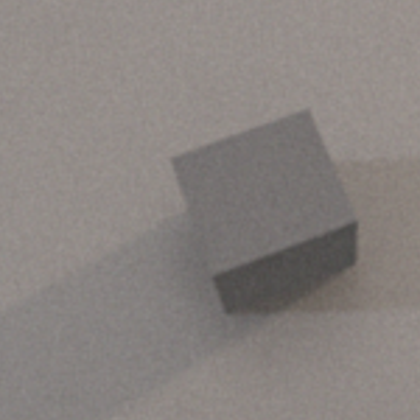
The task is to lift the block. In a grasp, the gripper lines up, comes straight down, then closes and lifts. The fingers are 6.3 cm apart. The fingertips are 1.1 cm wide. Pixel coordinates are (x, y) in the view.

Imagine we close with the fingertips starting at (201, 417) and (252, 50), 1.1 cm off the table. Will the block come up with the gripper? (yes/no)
yes
